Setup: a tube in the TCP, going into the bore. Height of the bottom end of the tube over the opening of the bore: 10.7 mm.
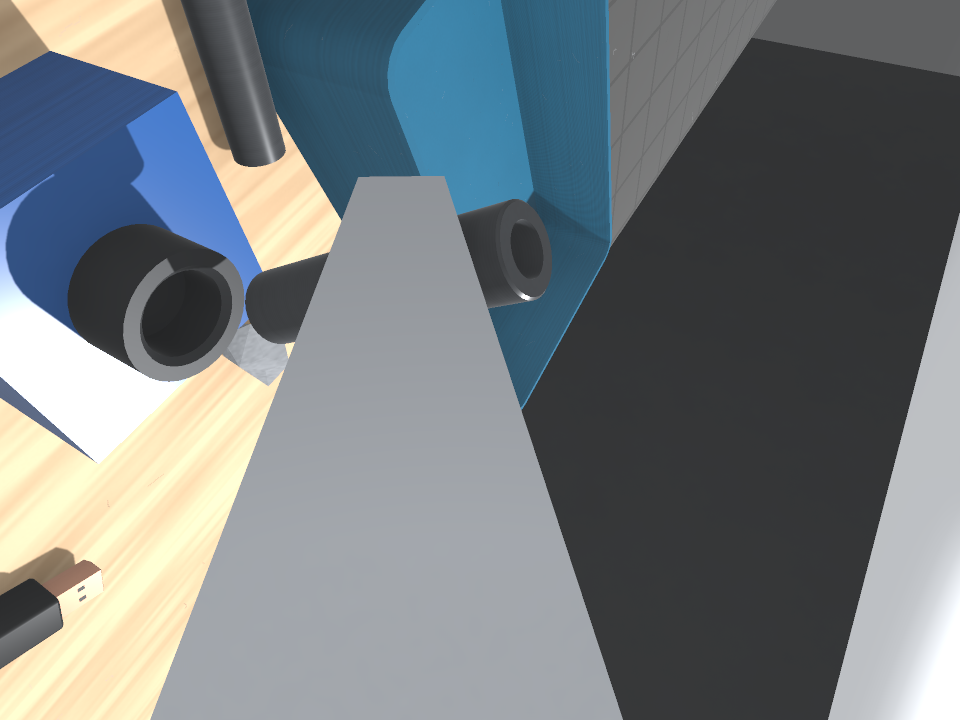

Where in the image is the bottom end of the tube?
(278, 306)
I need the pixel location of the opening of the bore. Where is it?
(189, 316)
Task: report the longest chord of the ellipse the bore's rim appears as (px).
94 px
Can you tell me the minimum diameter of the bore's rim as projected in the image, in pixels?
70 px
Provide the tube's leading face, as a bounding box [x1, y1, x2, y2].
[245, 269, 308, 343]
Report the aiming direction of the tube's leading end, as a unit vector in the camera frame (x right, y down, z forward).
[-0.80, 0.09, 0.59]
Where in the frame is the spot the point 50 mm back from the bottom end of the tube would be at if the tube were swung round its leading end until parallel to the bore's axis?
(528, 421)
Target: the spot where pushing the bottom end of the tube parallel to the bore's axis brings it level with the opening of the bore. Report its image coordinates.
(234, 286)
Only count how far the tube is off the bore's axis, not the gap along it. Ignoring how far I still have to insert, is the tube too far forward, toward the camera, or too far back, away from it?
It's too far back.
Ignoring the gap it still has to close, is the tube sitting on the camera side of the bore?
No
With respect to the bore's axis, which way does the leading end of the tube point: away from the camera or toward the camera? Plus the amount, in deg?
Away, 21 degrees
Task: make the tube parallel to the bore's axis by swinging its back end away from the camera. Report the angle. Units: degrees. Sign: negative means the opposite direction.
21
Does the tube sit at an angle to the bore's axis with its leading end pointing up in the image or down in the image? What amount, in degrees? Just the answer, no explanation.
Down, 22 degrees
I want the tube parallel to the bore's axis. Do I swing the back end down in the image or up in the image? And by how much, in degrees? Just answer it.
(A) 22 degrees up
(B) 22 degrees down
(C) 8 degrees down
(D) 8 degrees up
B
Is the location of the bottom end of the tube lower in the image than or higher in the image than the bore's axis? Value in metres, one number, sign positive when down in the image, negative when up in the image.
-0.008
